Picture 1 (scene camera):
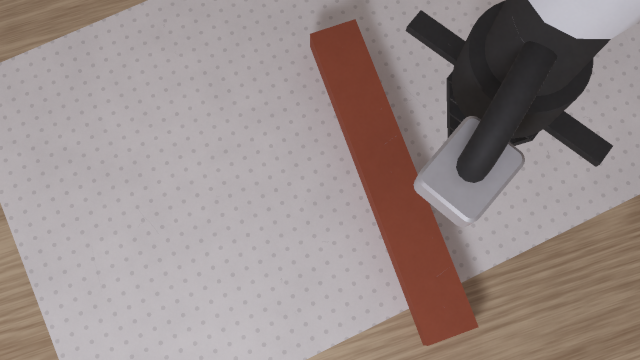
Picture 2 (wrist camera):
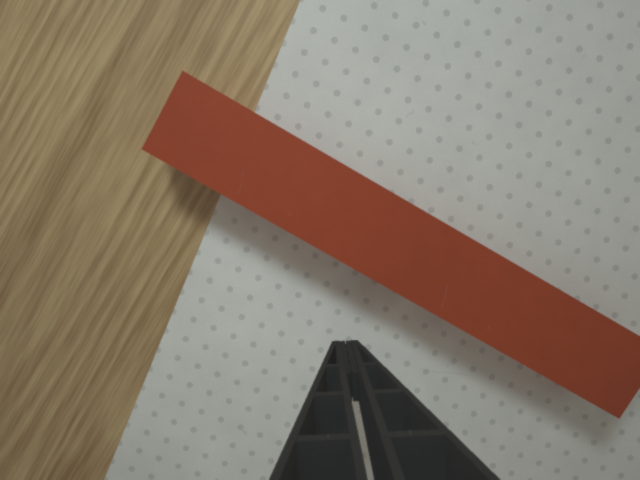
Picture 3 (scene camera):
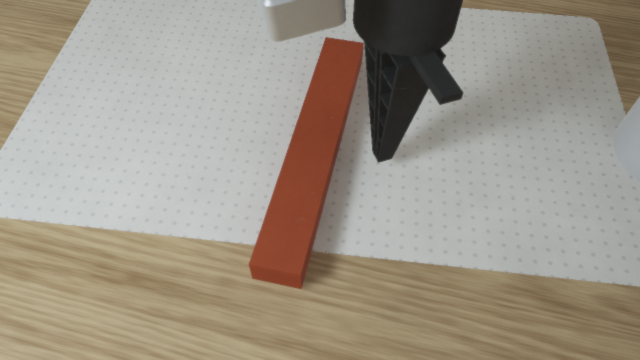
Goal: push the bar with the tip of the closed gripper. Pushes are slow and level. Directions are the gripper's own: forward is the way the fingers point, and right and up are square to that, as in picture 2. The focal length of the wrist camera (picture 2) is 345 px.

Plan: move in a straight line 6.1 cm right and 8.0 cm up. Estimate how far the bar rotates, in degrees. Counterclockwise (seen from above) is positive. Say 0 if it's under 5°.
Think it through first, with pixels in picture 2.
The push goes from (345, 352) to (482, 164).
In picture 2, it goes mostly up.
The center of mass is at (404, 250).
The push's line passes right of the center of mass.
Pushing up, right of the center of mass, turns it counterclockwise.
Answer: 32

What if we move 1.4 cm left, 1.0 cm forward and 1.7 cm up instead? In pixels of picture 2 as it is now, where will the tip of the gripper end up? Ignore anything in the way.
(312, 311)
